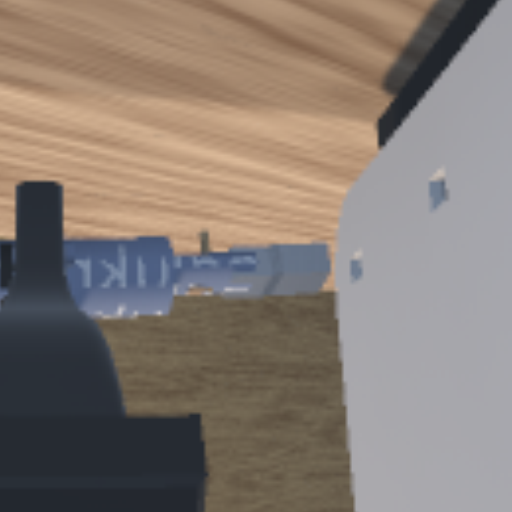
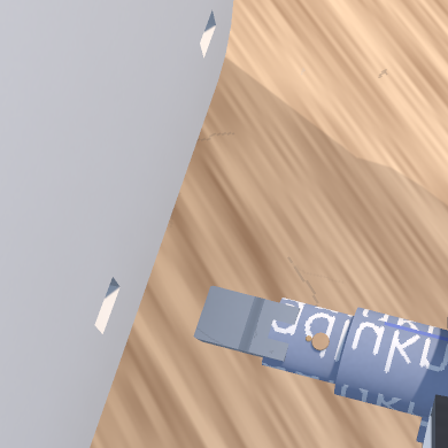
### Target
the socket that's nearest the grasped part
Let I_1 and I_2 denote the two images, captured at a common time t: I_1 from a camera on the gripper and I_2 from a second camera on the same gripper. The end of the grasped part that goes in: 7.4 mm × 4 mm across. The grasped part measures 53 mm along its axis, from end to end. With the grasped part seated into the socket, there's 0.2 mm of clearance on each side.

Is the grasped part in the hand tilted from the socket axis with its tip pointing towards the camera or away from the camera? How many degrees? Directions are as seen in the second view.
1 degree away
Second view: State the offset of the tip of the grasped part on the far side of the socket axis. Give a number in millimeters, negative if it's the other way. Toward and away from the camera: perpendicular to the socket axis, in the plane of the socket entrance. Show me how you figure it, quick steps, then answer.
The second view: tip at (205, 313), socket at (107, 305)
The first view: tip at (323, 267), socket at (437, 190)
Let g be the gap along the axis, d the offset away from the second view's camera, and s the offset downward in the second view
s ≈ -1.4 mm
In the second view it looks 12.6 mm out along the axis: 0.94 g + 0.34 d = 12.6
In the first view it looks 8.9 mm across the axis (down is positive): -0.87 d - 0.5 s = 8.9
Solving: g = 16.8 mm, d = -9.4 mm
Answer: -9.4
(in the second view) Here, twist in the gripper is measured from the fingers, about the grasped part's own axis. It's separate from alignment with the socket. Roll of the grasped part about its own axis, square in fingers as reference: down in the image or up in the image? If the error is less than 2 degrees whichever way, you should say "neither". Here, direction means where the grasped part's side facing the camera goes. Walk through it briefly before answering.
Across its tip, its midline runs from (196, 339) to (213, 287)
Square in the fingers, that would run from (200, 337) to (209, 288)
So it's rolled about 30° up in the image
Answer: up
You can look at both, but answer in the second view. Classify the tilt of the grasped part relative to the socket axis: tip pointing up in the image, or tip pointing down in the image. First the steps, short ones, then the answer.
Tip at (205, 313)
30 mm back along its center line: (414, 367)
If it were straight, that would be at (418, 351)
The difference has a component of 16.4 px down in the image
At about 7.35 px/mm, that's 16.4 / 7.35 = 2.2 mm
Its tail end leans asin(2.2 / 30) = 4° that way, so its tip points up in the image
Answer: up
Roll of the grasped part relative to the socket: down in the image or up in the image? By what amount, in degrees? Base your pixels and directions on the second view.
11 degrees down
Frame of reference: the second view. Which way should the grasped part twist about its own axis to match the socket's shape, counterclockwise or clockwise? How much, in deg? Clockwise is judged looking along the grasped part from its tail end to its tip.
11 degrees clockwise
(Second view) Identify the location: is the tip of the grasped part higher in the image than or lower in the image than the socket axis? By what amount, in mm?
1.4 mm higher
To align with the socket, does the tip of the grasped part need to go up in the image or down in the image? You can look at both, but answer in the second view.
down
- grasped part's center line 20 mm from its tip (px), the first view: (168, 275)
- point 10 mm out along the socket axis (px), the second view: (173, 317)
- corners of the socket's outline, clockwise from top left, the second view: (112, 276), (120, 287), (102, 334), (94, 325)
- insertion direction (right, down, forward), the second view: [-0.98, -0.18, -0.01]
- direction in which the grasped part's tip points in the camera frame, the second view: [-0.97, -0.25, 0.03]
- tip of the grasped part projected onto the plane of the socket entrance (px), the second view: (85, 291)
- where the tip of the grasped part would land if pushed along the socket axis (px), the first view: (449, 257)
